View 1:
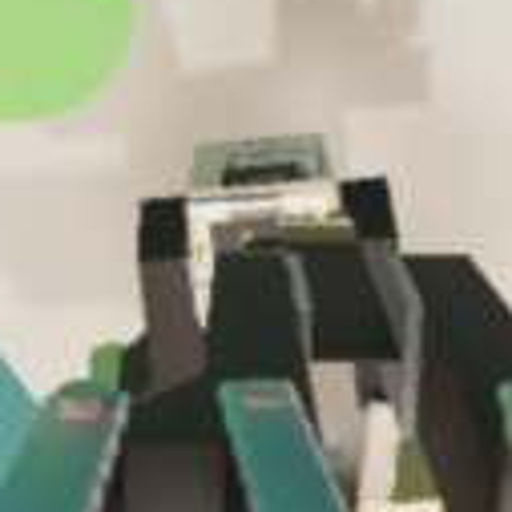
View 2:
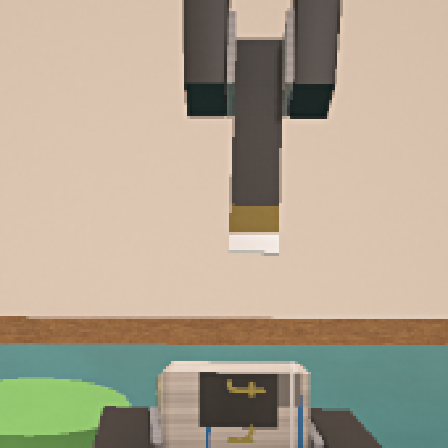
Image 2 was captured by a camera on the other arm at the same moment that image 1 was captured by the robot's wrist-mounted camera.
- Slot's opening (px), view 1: (277, 242)
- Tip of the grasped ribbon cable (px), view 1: (314, 220)
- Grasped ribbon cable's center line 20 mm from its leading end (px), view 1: (329, 270)
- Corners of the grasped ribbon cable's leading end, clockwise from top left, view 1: (278, 217), (350, 217), (350, 224), (278, 223)
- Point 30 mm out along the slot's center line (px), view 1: (284, 333)
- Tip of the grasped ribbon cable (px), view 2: (253, 252)
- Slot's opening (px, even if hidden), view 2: (233, 367)
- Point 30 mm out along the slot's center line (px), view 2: (234, 208)
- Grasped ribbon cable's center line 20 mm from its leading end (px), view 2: (256, 160)
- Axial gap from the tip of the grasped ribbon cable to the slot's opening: 24.4 mm
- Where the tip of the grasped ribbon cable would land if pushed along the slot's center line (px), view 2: (253, 372)
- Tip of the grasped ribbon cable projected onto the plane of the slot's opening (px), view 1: (305, 157)

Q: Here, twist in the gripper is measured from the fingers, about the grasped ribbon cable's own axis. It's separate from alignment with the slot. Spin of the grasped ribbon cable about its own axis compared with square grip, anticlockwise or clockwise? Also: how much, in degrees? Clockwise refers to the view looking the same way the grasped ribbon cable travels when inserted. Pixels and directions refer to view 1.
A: 0°

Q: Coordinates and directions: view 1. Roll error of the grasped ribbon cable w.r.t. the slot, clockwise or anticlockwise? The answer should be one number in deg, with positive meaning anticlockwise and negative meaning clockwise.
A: -7

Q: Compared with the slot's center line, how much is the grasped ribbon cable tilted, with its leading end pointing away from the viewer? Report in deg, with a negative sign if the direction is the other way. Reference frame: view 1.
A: +6

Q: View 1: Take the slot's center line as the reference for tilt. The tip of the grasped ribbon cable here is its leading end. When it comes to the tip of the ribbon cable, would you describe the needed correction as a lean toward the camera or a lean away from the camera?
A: Toward

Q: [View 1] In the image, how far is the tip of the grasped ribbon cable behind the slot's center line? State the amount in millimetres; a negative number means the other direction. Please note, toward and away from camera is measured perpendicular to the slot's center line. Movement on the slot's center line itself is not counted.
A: -14.3

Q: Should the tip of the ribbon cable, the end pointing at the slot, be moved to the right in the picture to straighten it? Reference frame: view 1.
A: Yes

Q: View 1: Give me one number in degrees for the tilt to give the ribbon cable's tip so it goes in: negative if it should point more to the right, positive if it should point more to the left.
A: -2°
